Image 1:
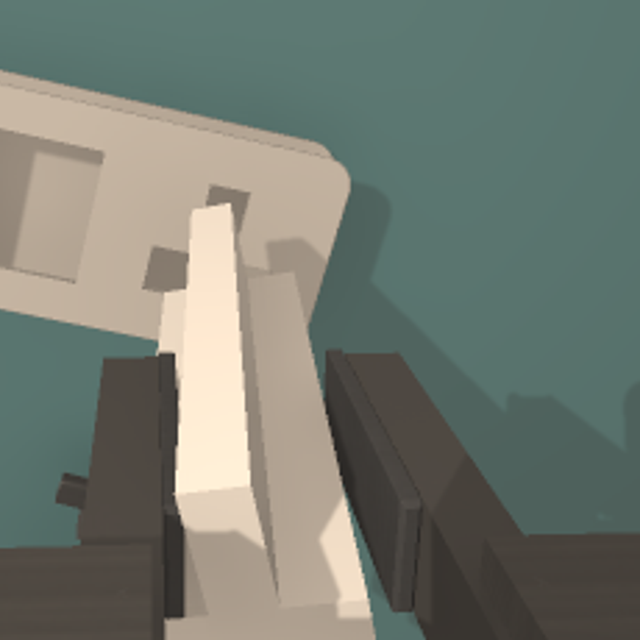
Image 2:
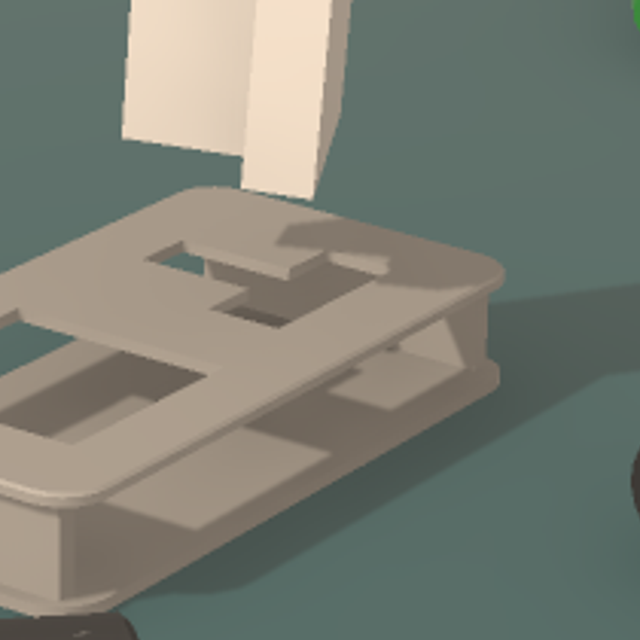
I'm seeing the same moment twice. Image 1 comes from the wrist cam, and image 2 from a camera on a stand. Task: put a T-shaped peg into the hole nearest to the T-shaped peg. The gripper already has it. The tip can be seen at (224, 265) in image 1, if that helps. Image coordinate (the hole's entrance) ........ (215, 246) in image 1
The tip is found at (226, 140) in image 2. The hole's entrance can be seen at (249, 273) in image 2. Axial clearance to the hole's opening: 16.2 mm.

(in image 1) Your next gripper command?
Tilt the T-shaped peg's tail end 6° right and 4° towards the camera, pivoting on its tip. Roll it 26° clockwise, as seen from its tail end. Move the T-shaped peg 1 mm left and 3 mm away from the camera. Then slide it straight in.
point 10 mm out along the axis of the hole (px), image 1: (220, 266)
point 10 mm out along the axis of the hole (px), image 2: (251, 194)
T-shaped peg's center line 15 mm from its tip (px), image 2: (236, 24)
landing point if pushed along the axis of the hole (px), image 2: (224, 269)
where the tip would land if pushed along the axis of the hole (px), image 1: (216, 231)
